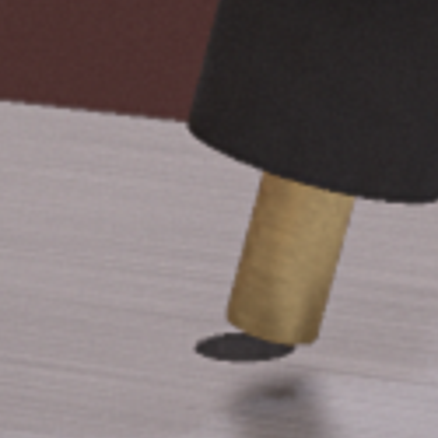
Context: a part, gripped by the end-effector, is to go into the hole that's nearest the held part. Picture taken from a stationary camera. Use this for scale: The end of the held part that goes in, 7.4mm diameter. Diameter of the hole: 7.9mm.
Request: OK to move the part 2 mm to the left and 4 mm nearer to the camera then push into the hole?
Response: Not yet. That move goes the wrong way. Tilt the part's back end 15° to the left, pivoting on its tip. Shift the part 2 mm to the left and 4 mm further from the camera. Then slide it straight in.
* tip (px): (270, 329)
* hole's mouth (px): (244, 347)
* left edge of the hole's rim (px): (194, 347)
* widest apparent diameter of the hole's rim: 100 px
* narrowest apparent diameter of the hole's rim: 28 px
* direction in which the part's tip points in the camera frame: [-0.29, 0.92, 0.27]
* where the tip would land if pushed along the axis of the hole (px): (270, 361)
